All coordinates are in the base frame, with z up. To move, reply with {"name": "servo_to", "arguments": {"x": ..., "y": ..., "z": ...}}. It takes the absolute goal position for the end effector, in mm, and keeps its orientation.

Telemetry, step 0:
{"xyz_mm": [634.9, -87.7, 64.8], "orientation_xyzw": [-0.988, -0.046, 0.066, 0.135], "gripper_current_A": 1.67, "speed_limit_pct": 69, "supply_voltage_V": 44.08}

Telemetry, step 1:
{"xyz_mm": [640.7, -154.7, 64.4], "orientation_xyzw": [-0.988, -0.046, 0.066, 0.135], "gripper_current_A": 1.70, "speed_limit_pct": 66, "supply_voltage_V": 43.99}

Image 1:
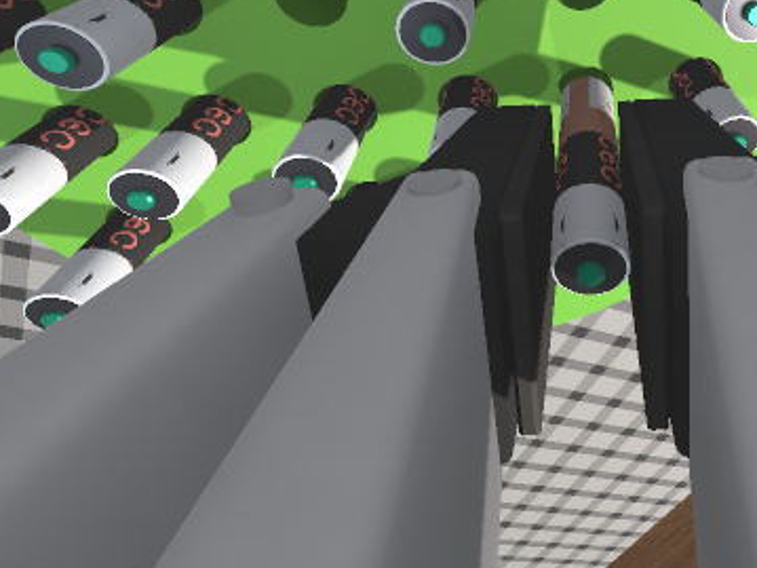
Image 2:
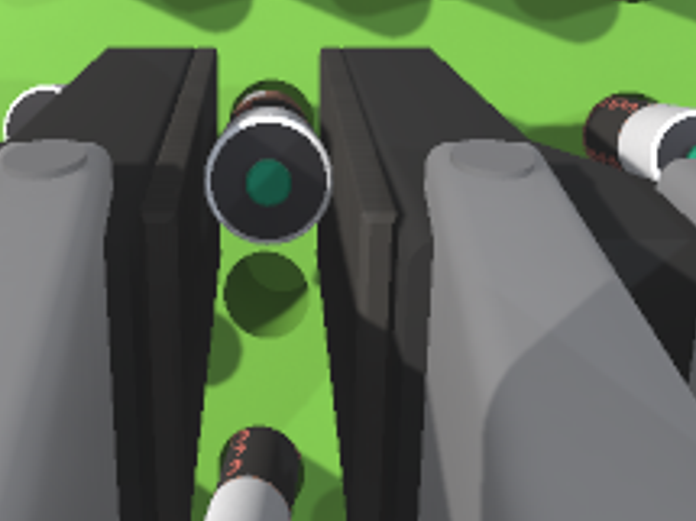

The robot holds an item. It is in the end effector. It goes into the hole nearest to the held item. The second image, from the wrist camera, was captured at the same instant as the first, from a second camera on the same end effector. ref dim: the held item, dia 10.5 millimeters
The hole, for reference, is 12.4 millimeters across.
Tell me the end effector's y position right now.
-154.7

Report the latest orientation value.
[-0.988, -0.046, 0.066, 0.135]

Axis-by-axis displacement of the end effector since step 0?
[5.8, -67.0, -0.4]
